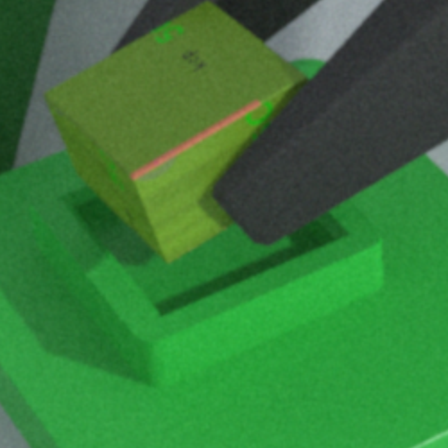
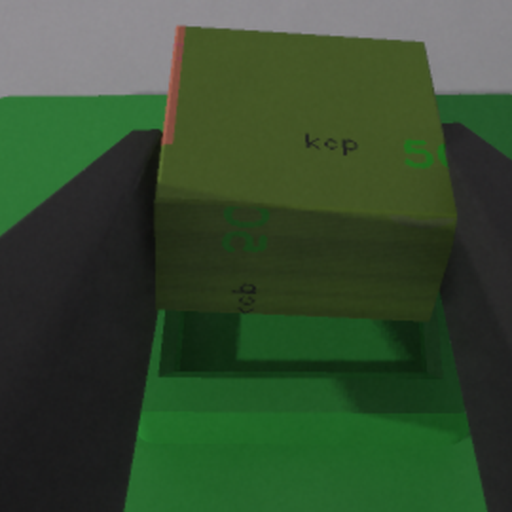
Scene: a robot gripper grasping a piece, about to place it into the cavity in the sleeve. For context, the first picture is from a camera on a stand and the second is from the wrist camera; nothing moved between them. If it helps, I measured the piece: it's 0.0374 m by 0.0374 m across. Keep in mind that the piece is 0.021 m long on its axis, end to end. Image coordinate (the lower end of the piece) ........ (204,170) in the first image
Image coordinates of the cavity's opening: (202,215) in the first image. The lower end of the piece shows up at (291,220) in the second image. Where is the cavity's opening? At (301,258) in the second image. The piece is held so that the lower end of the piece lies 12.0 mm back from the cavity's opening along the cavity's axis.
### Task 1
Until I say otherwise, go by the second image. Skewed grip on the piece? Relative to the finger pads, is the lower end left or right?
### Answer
Left
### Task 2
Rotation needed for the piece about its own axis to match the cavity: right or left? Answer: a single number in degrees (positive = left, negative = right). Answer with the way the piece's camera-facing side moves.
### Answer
2
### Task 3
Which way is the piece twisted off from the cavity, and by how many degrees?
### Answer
Counterclockwise, 2°
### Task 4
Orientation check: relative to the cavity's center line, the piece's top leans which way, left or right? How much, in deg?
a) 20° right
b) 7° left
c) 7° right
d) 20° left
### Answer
c
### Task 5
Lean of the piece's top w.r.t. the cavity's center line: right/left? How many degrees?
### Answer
7° right
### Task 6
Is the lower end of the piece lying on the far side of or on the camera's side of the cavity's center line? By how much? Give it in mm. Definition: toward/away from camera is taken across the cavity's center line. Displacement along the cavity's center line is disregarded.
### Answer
1 mm to the camera's side
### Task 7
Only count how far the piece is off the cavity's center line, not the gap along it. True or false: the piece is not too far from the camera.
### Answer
True
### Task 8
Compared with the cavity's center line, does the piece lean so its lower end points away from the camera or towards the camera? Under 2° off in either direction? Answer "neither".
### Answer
Towards
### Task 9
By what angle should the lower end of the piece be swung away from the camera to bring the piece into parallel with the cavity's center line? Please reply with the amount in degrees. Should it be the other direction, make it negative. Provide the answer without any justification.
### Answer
9
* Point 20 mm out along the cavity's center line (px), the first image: (192,135)
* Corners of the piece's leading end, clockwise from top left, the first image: (81,176), (236,85), (332,163), (169,262)
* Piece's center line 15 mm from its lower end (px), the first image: (181,109)
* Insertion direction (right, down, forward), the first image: [0.02, 0.74, 0.67]
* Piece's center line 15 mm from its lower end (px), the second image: (301,144)
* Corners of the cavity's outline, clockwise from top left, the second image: (192,165), (412,165), (428,366), (172,365)
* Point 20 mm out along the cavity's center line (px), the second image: (299,182)
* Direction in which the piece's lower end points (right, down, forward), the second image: [-0.09, 0.72, 0.69]
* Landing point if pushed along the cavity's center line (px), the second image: (292,263)
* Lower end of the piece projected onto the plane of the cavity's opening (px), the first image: (209,217)
